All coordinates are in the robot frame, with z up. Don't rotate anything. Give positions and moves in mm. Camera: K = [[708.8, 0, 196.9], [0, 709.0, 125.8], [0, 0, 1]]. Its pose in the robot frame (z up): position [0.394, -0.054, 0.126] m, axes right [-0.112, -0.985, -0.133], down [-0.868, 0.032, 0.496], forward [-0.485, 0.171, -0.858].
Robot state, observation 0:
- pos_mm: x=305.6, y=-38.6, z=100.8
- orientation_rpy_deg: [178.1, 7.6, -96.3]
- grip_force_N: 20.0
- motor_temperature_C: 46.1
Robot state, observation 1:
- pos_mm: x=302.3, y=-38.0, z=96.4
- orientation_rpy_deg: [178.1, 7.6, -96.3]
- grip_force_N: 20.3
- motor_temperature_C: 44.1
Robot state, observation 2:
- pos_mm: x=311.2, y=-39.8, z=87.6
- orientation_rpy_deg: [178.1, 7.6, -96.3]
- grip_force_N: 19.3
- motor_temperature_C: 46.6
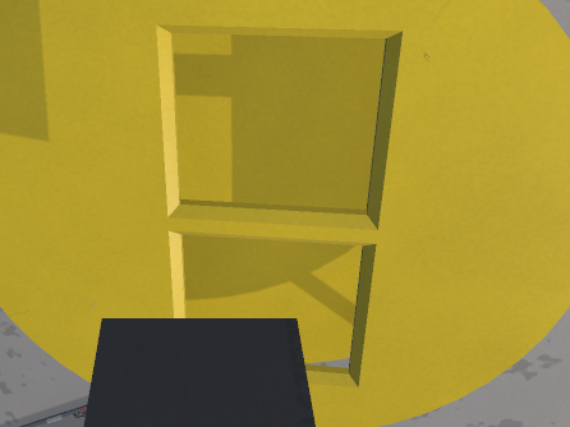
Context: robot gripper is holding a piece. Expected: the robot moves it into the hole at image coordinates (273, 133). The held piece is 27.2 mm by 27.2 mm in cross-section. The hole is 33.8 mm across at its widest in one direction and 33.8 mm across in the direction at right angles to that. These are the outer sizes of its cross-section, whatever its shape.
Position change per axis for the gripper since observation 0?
x=5.6, y=-1.2, z=-13.2

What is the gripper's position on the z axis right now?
87.6

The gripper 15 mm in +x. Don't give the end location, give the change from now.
x=15.0, y=0.0, z=0.0

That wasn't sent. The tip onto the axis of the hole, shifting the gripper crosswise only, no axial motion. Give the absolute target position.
x=335.9, y=-51.0, z=87.6
